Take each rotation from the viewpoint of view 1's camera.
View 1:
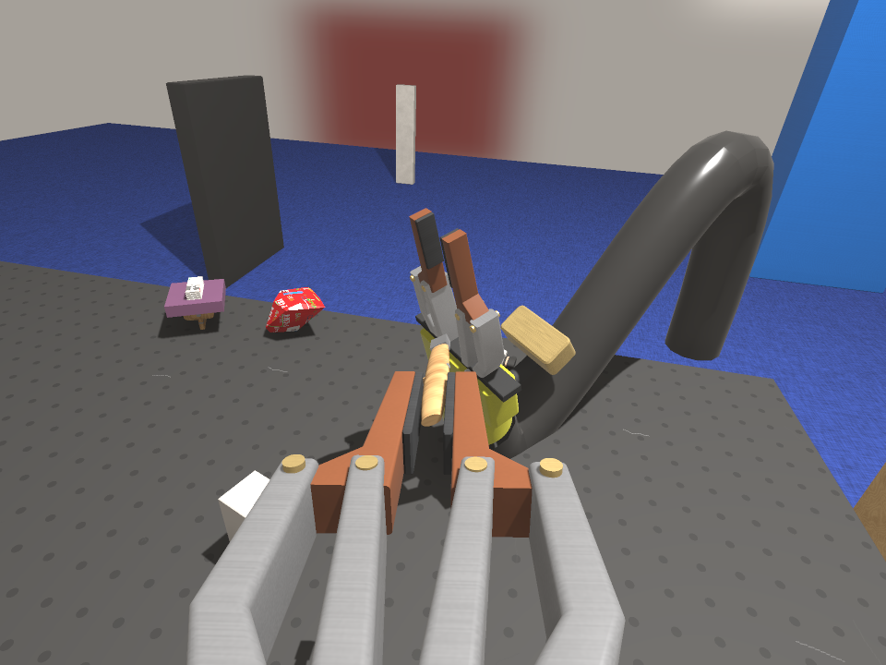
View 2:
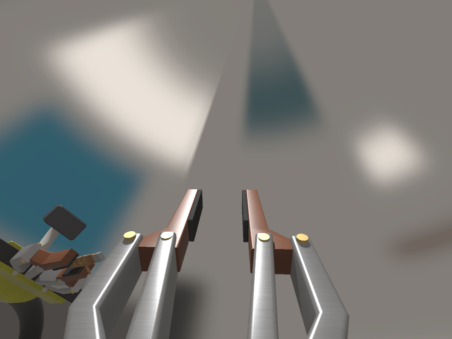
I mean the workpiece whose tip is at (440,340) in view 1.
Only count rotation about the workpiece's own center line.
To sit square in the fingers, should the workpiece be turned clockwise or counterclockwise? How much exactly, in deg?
25° clockwise
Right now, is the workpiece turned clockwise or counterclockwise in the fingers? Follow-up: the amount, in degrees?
25° counterclockwise
